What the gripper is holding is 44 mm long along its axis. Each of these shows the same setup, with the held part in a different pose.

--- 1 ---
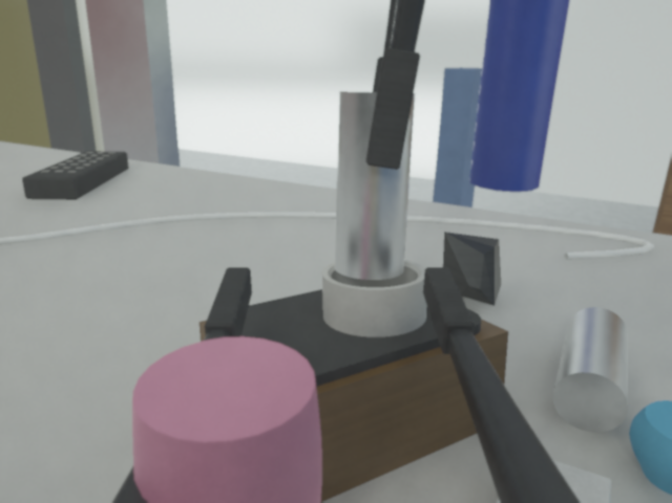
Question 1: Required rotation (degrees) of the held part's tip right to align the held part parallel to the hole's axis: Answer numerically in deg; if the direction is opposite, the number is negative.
+2.7
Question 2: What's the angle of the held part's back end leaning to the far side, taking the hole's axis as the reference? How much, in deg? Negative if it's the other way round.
-0.1
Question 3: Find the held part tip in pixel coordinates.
(368, 268)
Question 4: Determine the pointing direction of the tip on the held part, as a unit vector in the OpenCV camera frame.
[-0.03, 0.96, 0.28]

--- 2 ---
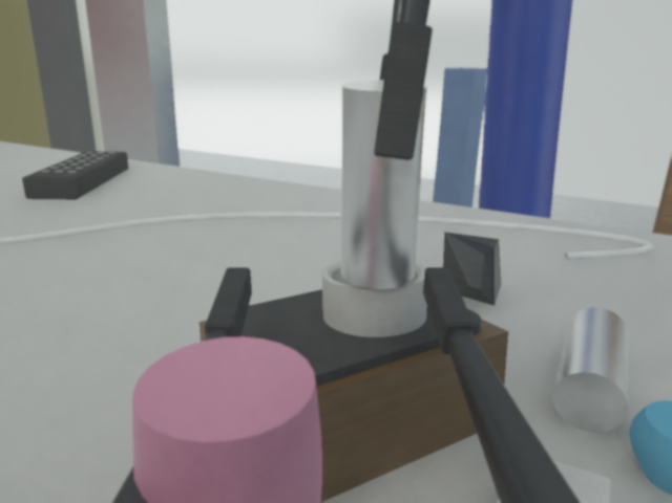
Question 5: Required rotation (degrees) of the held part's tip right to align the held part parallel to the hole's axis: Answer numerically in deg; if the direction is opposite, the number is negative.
+1.7
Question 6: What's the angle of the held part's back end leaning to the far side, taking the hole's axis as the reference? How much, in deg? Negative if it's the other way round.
-8.0
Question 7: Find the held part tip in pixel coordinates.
(377, 271)
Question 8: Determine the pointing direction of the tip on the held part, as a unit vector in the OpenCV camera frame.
[0.00, 0.91, 0.41]

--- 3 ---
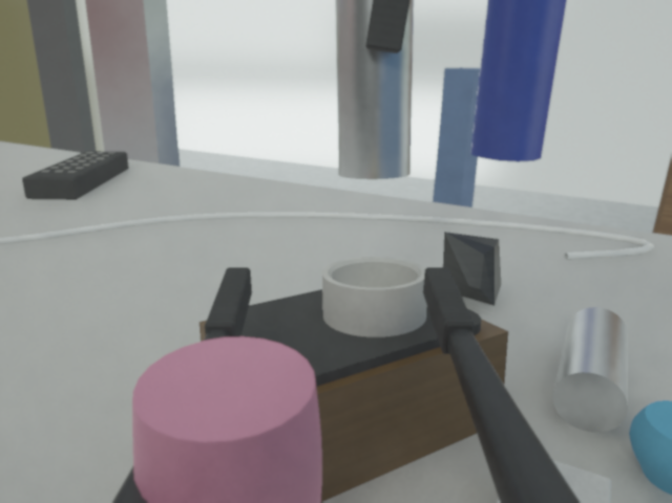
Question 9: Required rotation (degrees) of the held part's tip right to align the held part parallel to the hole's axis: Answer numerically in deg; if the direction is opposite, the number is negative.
0.0
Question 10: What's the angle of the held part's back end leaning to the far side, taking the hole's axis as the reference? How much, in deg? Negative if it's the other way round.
0.0
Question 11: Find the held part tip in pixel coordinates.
(374, 174)
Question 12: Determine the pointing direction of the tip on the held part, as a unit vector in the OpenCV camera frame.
[0.02, 0.96, 0.28]

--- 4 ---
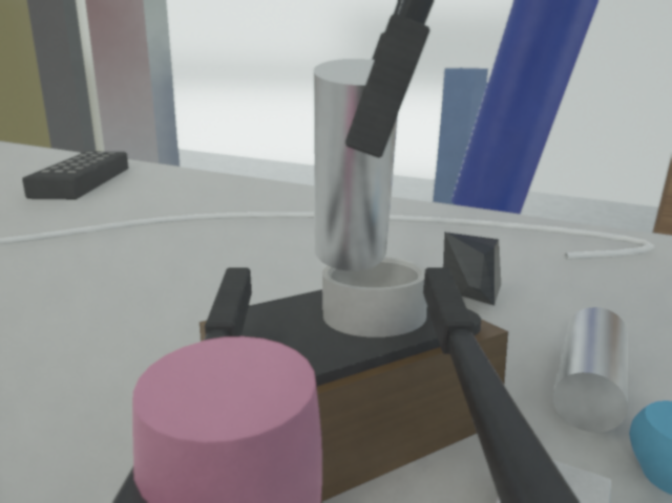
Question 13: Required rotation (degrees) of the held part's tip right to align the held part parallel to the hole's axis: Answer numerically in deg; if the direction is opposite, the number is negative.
+3.1
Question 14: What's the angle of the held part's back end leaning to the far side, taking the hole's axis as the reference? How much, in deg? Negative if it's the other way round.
-18.8
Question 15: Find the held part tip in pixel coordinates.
(350, 249)
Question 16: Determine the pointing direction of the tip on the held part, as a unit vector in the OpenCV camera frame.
[-0.02, 0.82, 0.57]

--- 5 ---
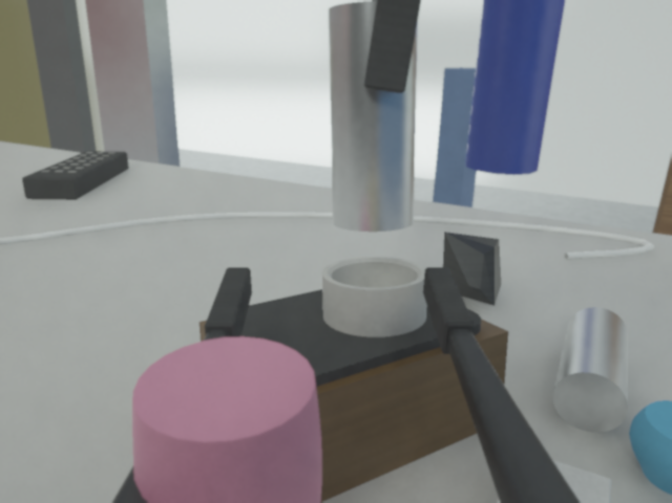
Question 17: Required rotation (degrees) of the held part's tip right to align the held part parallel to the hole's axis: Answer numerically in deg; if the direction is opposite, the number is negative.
+0.1
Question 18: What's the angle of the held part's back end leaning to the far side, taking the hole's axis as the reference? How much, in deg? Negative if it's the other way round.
0.0
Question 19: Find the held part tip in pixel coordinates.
(372, 222)
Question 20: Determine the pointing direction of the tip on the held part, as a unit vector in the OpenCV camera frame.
[0.02, 0.96, 0.28]
